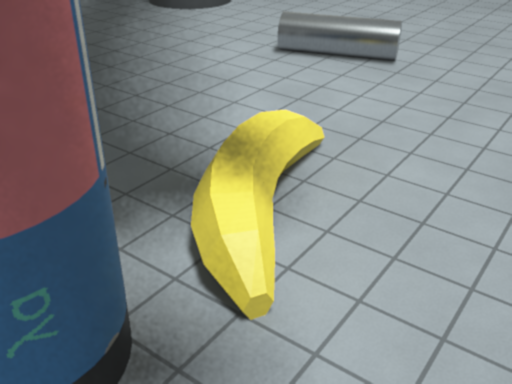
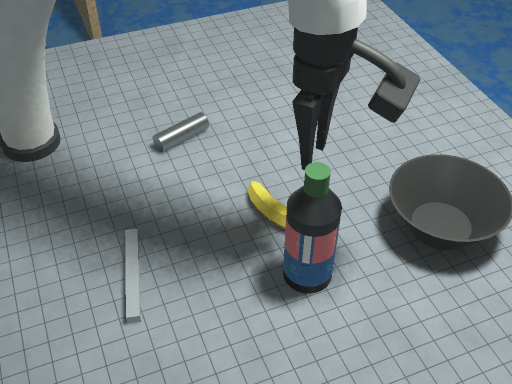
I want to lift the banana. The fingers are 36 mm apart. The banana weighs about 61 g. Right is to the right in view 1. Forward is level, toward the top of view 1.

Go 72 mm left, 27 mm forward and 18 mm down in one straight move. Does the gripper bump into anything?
No.
